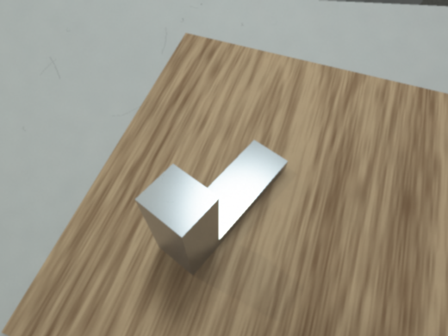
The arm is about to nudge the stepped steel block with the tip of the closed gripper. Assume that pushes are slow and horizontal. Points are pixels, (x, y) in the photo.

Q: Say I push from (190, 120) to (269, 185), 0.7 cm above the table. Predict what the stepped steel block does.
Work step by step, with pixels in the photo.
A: In the photo, it goes mostly right.
The center of mass is at (204, 212). Projected to the push's height, it's at (205, 224).
The push's line passes above the center of mass.
Pushing right, above the center of mass, turns it clockwise.
Answer: It slides, and turns clockwise by about 35° (seen from above).
